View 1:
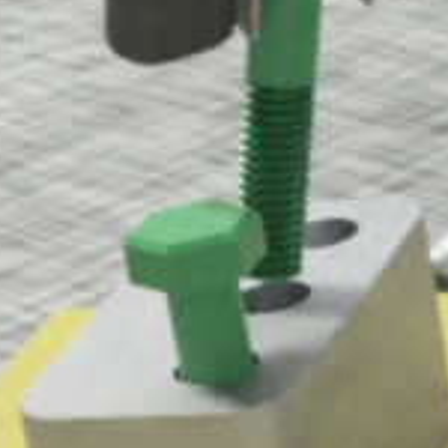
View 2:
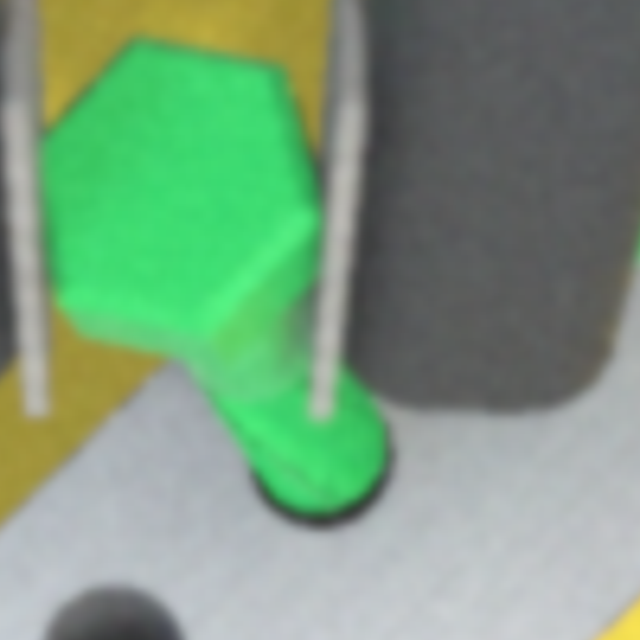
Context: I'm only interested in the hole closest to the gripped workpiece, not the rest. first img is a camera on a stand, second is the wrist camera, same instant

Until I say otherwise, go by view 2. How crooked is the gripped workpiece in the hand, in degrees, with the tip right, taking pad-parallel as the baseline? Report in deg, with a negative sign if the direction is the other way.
13

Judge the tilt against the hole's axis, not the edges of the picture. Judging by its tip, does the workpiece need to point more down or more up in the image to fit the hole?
up

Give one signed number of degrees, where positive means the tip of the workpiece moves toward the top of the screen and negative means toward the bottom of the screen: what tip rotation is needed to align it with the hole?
4
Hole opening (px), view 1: (270, 297)
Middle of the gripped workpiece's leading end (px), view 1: (266, 271)
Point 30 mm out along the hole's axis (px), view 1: (225, 39)
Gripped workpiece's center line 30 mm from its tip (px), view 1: (285, 5)
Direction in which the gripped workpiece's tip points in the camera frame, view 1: [-0.11, 0.97, 0.22]
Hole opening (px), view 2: (321, 456)
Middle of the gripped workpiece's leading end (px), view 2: (322, 446)
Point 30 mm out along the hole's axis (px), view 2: (355, 327)
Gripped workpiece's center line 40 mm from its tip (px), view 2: (178, 199)
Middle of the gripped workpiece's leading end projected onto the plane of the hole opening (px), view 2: (319, 457)
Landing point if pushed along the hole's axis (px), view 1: (271, 296)
